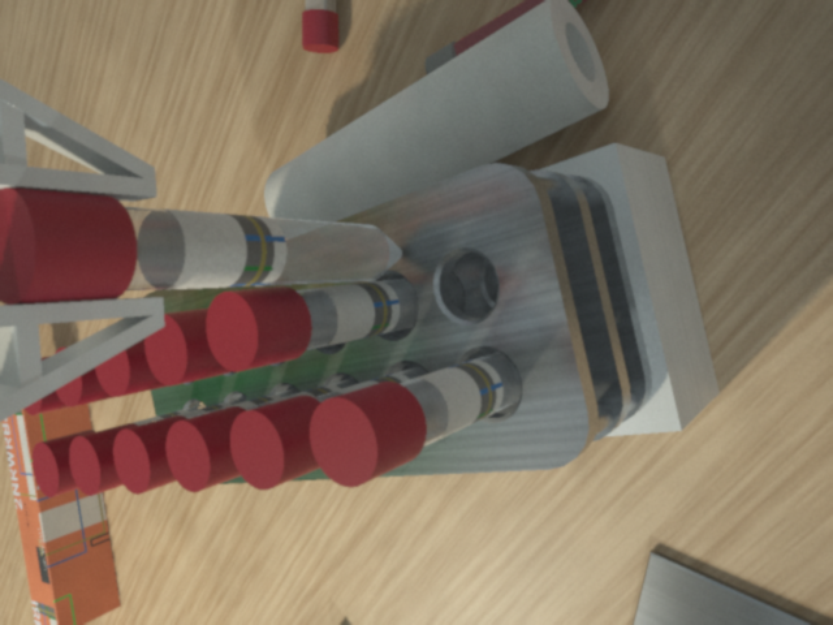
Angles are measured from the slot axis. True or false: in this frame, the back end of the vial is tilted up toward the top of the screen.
True

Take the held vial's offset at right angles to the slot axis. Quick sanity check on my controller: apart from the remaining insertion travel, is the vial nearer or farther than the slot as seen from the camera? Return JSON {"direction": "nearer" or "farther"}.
{"direction": "farther"}

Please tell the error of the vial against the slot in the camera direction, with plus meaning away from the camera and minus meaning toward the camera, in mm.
+15.5 mm

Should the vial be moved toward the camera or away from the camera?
toward the camera

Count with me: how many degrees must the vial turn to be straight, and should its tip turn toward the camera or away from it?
2 degrees, toward the camera.

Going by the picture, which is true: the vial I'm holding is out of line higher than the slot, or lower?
higher
